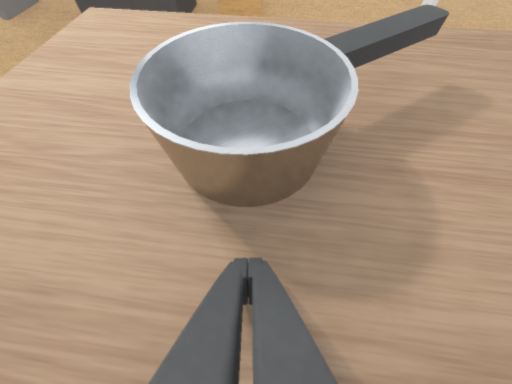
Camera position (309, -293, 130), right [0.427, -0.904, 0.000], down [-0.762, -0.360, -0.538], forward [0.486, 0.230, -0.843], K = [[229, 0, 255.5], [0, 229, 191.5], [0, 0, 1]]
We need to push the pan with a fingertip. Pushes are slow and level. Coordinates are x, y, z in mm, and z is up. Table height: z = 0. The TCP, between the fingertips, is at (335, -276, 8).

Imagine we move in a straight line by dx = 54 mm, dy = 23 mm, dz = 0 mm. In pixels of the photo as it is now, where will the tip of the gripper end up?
(253, 178)

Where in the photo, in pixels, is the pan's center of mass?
(257, 117)

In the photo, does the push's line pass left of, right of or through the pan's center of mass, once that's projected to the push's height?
Through it

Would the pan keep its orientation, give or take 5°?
Yes

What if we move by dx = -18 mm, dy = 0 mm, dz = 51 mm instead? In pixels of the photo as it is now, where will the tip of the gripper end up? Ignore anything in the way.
(217, 282)
